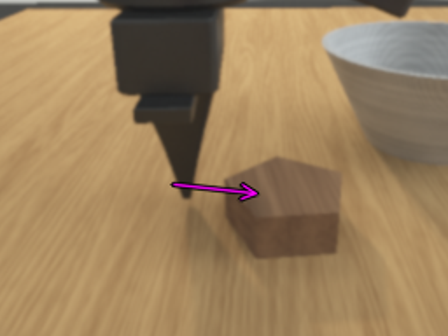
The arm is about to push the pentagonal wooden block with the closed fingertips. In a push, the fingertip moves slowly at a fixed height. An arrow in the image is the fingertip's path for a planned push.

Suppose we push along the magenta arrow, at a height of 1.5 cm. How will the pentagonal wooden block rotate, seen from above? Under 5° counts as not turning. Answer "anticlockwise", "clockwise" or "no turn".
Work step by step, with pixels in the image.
The push goes from [173, 184] to [255, 193].
In the image, it goes mostly right.
The center of mass is at [286, 205]. Projected to the push's height, it's at [287, 197].
The push's line passes through the center of mass.
Pushing right, through the center of mass, slides it with almost no turn.
Answer: no turn
